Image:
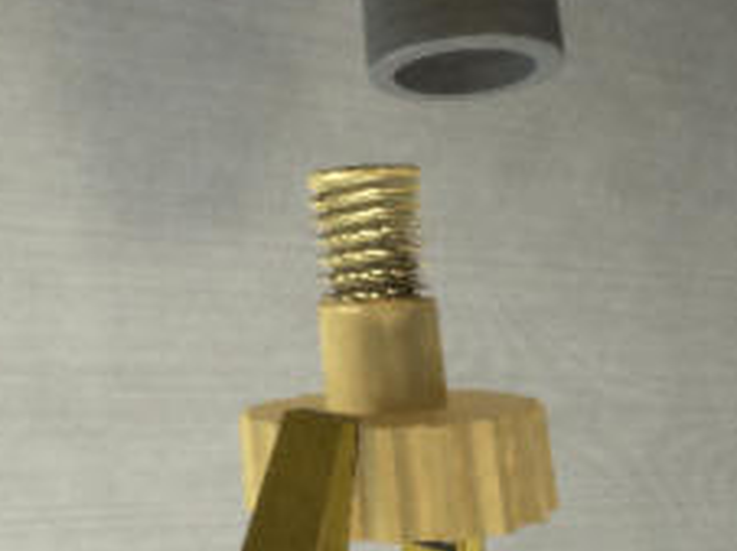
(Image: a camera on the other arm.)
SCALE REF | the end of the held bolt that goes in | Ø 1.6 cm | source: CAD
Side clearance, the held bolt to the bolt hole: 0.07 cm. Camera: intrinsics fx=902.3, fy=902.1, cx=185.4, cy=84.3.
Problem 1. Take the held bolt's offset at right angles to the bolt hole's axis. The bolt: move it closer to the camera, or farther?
Closer
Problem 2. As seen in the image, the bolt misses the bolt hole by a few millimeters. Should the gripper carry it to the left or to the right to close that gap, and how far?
To the right, 13.8 mm
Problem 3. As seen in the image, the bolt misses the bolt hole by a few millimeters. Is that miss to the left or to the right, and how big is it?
To the left, 13.8 mm
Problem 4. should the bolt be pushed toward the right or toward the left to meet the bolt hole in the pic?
toward the right
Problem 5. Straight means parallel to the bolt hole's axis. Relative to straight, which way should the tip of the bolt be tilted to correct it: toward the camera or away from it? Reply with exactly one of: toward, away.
away
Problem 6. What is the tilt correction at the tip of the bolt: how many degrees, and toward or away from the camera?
7° away from the camera
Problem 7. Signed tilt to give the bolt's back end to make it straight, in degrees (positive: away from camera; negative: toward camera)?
-7°
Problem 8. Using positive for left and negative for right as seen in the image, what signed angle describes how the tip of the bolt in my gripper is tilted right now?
2°
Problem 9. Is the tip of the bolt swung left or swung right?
It's swung left.
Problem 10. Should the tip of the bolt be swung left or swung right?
It should be swung right.
